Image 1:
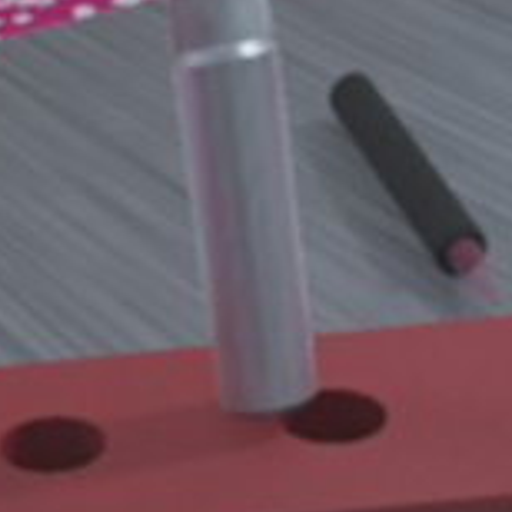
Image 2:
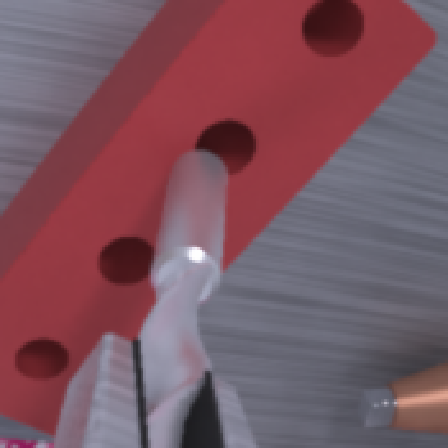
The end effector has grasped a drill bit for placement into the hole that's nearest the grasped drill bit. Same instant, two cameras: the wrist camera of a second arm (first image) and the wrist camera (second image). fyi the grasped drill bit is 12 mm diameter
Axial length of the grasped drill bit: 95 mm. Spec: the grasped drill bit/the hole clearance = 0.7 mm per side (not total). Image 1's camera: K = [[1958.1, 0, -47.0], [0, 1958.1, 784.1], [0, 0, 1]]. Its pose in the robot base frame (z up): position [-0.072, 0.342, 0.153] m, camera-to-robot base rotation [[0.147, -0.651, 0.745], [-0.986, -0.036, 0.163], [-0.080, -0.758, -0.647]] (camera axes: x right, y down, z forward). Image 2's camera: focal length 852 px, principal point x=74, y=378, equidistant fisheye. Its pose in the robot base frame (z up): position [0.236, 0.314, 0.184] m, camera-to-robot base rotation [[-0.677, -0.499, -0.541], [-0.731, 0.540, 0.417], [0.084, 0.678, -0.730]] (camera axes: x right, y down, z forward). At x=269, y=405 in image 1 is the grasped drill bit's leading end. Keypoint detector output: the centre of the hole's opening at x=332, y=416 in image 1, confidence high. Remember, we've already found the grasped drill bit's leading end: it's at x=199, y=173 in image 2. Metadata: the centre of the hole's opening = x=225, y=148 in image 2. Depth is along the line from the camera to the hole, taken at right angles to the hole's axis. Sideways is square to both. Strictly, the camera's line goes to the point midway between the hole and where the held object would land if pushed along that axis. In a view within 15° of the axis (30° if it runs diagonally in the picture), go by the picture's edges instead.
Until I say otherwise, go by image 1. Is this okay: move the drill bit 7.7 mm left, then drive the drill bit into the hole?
No. That move goes the wrong way. Swing the drill bit's tail end 9° right and 13° towards the camera, pivoting on its leading end. Shift the drill bit 7.7 mm right. Then push it straight in.
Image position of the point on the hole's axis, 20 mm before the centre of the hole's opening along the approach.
x=339, y=265
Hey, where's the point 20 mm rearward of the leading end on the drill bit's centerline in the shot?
x=248, y=243
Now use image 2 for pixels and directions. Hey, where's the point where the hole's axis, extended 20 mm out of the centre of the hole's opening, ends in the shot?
x=249, y=196
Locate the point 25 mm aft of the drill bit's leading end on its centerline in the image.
x=191, y=230
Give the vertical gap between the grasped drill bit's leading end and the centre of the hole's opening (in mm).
1.4
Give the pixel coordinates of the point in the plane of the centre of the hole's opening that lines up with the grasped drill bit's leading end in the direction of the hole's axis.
x=198, y=170
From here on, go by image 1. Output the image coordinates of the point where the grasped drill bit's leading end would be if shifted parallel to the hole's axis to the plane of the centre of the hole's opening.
x=269, y=415
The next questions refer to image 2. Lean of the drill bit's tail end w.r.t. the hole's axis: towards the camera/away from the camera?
towards
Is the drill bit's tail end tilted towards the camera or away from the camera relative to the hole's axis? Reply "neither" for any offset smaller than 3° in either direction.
towards
